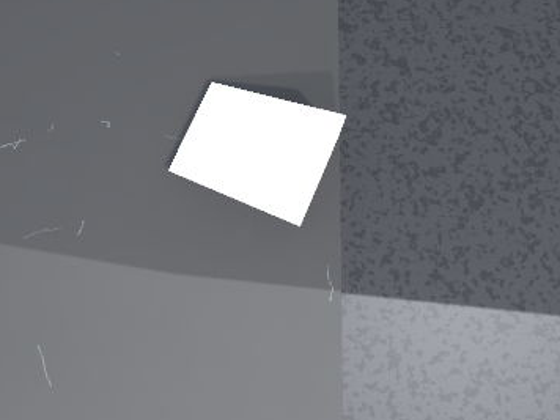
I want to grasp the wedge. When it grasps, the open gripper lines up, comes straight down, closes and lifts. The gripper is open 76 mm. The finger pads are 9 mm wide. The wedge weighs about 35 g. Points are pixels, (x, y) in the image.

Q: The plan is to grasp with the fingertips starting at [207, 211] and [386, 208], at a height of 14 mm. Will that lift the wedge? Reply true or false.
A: false
